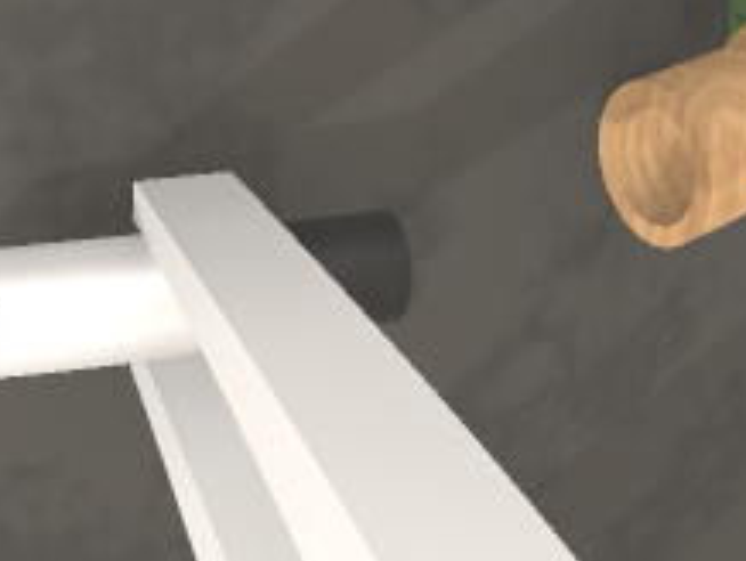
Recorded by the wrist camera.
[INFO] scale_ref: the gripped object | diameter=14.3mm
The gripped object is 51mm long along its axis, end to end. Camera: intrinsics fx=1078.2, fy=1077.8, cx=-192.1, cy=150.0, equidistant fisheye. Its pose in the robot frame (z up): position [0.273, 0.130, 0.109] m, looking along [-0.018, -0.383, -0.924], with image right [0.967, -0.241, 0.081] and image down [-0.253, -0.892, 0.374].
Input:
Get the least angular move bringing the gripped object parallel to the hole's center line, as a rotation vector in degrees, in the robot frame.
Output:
[0, 5, 8]
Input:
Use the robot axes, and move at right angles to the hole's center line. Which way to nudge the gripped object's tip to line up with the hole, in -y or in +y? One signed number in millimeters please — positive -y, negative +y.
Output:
-2
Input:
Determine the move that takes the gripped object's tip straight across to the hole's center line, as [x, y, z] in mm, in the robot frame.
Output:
[0.0, 2.4, 3.2]
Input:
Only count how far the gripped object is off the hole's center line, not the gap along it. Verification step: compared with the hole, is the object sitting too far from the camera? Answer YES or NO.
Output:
YES
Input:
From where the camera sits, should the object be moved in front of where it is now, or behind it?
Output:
in front
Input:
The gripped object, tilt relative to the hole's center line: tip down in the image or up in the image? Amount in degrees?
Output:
down, 10°
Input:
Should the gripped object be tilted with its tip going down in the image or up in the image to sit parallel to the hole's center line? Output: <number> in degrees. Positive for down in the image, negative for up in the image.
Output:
-10
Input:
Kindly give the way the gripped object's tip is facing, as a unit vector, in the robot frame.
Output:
[0.99, -0.15, 0.08]
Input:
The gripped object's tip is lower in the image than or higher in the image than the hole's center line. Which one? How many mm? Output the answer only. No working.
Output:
0 mm
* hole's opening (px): (651, 165)
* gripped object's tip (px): (386, 265)
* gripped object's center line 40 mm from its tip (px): (68, 305)
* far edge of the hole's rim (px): (617, 179)
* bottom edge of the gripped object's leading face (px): (395, 324)
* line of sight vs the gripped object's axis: 62°
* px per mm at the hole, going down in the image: 7.6
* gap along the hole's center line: 43 mm
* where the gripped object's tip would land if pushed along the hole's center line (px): (635, 172)
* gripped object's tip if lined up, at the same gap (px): (400, 260)
